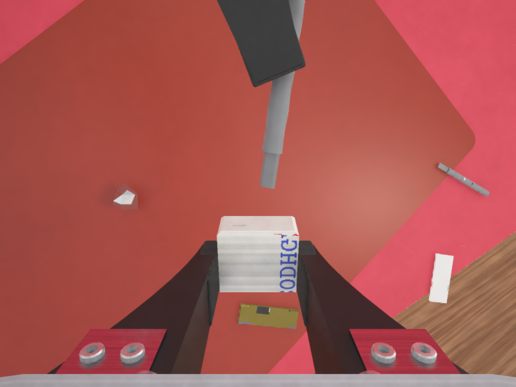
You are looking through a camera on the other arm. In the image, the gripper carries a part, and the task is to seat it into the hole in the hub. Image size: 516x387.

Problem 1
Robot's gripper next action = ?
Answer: Tilt the part's tail end 8 degrees to the left and 5 degrees toward the viewer, pivoting on its leading end. Twist it 20 degrees anticlockwise, as seen from its tail end. Move the part 10.7 mm to the left and 0.7 mm away from the viewer. Then slide it straight in.

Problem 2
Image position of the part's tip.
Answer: (266, 187)

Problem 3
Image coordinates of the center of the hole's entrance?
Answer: (238, 225)

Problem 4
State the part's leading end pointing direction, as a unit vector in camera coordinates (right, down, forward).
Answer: [-0.13, 0.95, 0.28]

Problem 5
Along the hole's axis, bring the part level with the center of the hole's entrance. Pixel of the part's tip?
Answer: (266, 225)
